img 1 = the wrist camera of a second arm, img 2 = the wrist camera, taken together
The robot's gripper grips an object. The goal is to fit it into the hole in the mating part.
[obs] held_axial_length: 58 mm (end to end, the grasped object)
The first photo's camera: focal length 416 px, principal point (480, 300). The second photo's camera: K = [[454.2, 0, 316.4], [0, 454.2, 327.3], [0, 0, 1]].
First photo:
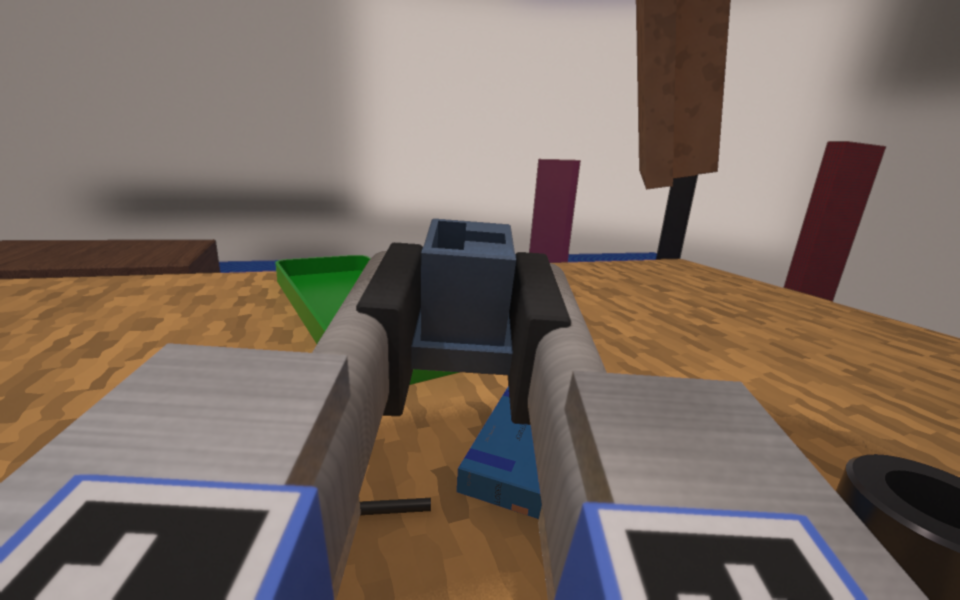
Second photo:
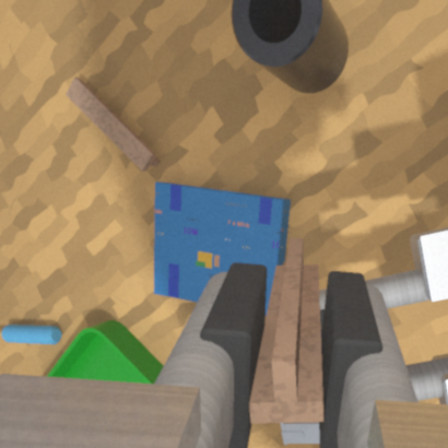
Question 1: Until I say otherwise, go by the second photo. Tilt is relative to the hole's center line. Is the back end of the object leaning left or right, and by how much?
Right, 3°
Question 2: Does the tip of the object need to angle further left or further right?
Further right
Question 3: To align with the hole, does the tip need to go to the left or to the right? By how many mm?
8.0 mm right
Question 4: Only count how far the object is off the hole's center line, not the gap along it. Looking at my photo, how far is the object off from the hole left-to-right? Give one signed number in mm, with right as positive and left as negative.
-8.0 mm
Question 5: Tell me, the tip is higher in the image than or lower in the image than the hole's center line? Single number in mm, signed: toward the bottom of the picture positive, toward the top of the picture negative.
-32.5
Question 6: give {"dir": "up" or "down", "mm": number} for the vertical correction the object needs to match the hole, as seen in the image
{"dir": "down", "mm": 32.5}
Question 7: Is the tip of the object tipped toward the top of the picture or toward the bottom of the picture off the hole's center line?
up
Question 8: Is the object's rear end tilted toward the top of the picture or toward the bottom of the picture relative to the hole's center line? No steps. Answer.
down
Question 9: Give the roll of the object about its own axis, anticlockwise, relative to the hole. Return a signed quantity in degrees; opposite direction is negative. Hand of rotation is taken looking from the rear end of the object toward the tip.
-12
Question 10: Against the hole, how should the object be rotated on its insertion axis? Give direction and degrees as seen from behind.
Anticlockwise 12°
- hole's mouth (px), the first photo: (470, 235)
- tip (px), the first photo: (677, 174)
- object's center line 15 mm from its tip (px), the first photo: (680, 73)
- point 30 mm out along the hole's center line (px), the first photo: (484, 36)
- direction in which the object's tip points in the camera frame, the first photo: [0.21, 0.84, 0.50]
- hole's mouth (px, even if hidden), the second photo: (328, 364)
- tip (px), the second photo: (297, 258)
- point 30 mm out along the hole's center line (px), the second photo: (325, 400)
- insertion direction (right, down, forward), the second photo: [0.05, -0.21, 0.98]
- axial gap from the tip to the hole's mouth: 13.4 mm
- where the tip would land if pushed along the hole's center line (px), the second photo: (301, 256)
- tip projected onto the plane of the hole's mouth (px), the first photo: (654, 248)
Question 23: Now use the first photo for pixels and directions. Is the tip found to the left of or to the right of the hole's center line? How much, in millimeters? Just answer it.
32.4 mm right
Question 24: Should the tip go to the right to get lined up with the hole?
no
